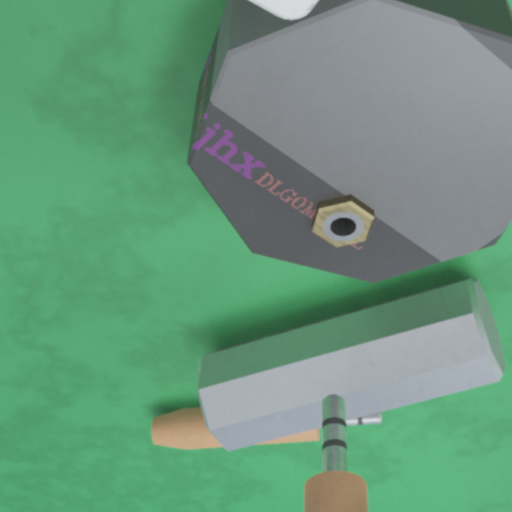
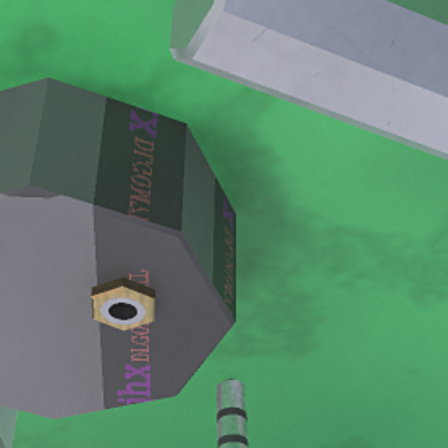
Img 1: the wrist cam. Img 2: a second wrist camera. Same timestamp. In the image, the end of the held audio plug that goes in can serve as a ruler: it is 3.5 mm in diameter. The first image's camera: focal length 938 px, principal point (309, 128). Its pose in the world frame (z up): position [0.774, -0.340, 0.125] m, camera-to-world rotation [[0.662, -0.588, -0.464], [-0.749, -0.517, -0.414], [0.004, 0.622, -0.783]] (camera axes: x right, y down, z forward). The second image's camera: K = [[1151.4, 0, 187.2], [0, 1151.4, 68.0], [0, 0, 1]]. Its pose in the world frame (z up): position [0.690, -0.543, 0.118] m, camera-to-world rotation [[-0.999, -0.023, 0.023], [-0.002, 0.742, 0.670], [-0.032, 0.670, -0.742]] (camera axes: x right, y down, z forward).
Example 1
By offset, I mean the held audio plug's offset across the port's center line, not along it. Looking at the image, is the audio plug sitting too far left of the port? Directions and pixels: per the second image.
No
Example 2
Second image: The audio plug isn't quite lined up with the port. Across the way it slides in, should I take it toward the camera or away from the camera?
away
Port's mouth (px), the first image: (343, 226)
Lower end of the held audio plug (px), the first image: (333, 398)
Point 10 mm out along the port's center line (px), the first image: (345, 275)
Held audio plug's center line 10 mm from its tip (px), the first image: (334, 460)
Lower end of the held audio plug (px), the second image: (230, 384)
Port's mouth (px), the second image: (122, 311)
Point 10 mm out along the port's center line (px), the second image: (117, 373)
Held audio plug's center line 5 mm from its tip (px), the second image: (232, 421)
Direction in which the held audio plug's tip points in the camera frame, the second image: [0.00, -0.65, 0.76]
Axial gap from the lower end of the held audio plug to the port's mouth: 18.0 mm
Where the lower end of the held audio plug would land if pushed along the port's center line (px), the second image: (231, 264)
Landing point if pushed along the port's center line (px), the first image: (330, 305)
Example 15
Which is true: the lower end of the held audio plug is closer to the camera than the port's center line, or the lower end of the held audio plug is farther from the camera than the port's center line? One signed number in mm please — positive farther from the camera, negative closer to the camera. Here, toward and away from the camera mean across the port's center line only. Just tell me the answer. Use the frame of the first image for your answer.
18.1
